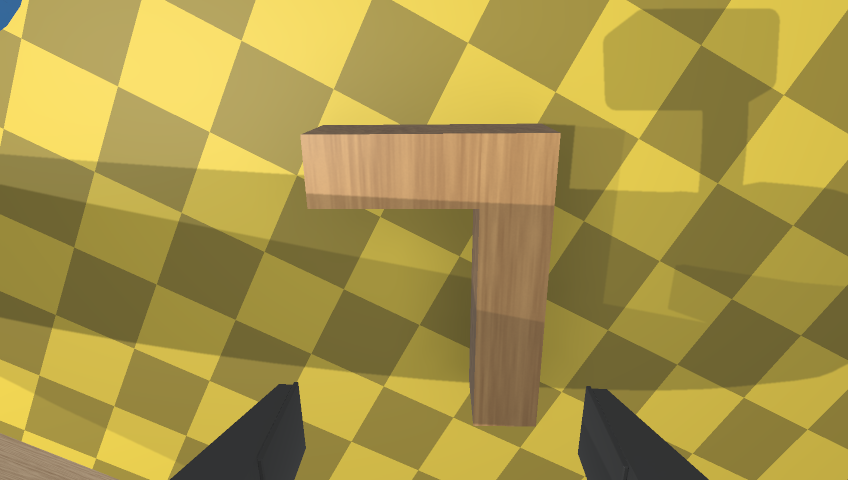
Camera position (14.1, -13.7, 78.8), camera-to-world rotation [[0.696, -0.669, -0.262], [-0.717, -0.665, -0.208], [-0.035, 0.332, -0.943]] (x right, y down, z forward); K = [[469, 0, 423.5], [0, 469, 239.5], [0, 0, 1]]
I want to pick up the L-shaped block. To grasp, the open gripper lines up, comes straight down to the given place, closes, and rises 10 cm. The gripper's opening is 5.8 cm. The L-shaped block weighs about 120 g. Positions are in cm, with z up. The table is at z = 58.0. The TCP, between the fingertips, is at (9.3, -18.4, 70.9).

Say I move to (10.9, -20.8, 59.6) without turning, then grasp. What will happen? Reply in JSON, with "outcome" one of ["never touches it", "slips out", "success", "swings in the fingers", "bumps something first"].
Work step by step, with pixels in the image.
Open fingertips: (439, 249) and (573, 250)
Their height above the table: 1.6 cm
Way in: clear.
The fingers overlap it by 1.8 cm from their tips.
Width at the pads: 2.7 cm
Once gripped, the pads press on it head-on.
Weight: about 120 g
Center of mass: (470, 242), 1.6 cm horizontally from the middle of where it's gripped
The pads can hold that.
Answer: {"outcome": "success"}
